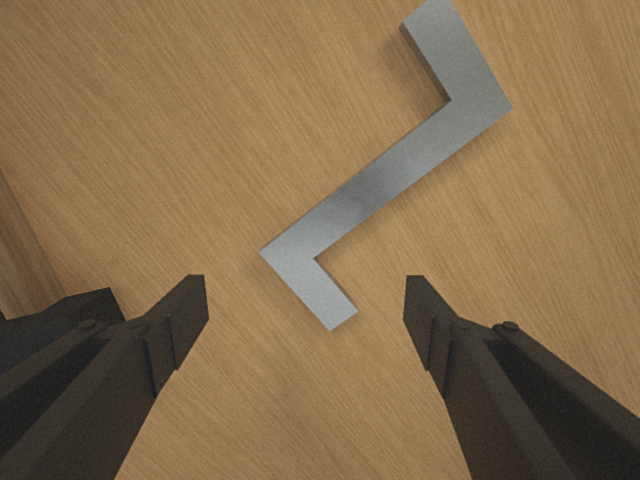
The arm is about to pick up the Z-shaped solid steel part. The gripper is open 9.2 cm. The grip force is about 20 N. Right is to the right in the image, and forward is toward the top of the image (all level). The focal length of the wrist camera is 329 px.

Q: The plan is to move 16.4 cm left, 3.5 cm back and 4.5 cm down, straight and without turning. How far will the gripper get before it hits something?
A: About 7.8 cm

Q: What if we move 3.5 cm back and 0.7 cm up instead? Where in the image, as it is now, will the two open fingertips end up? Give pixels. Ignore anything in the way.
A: [209, 368] and [402, 369]

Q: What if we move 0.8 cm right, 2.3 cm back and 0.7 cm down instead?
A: [231, 332] and [413, 333]
